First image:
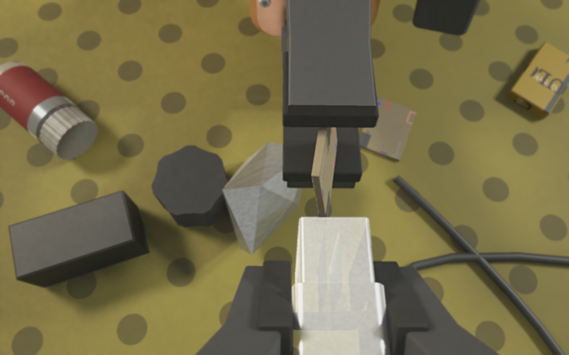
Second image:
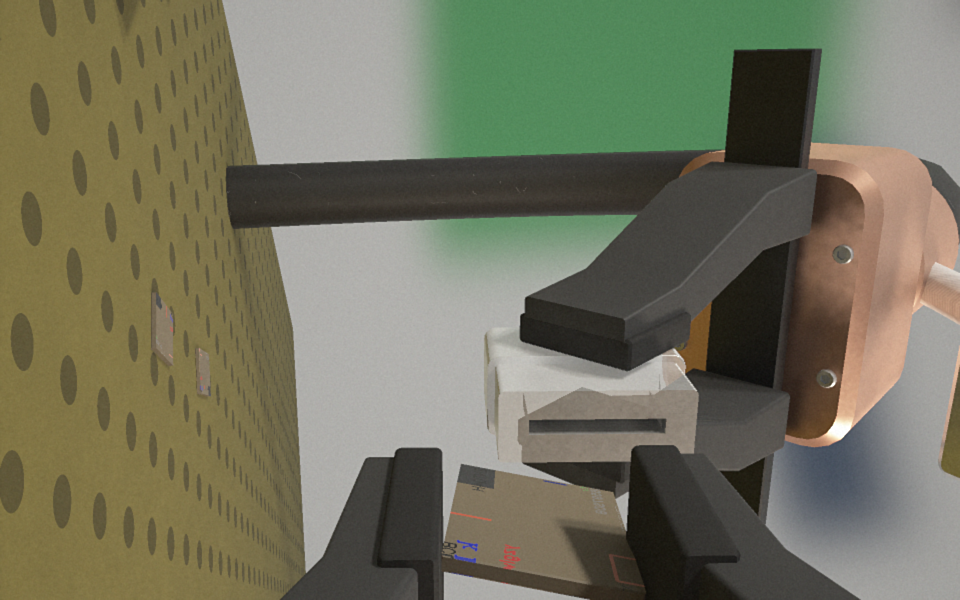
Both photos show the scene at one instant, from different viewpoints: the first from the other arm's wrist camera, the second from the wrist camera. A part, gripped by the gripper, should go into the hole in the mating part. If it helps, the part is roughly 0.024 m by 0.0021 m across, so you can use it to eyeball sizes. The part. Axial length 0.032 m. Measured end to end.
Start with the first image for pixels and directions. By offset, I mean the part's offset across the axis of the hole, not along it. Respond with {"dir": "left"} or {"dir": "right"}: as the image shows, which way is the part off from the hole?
{"dir": "left"}
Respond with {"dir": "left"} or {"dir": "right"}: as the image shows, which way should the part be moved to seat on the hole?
{"dir": "right"}
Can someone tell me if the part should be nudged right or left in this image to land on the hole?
It should be nudged right.
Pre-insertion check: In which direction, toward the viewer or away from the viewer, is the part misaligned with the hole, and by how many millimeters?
Away from the viewer, 13.1 mm
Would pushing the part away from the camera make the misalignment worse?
Yes
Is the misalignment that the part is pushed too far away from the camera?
Yes
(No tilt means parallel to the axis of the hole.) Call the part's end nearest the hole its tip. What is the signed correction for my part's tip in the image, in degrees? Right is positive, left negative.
9°
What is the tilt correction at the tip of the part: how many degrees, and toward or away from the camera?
5° away from the camera
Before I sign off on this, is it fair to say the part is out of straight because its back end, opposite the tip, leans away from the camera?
Yes
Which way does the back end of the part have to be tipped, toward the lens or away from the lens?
Toward the lens
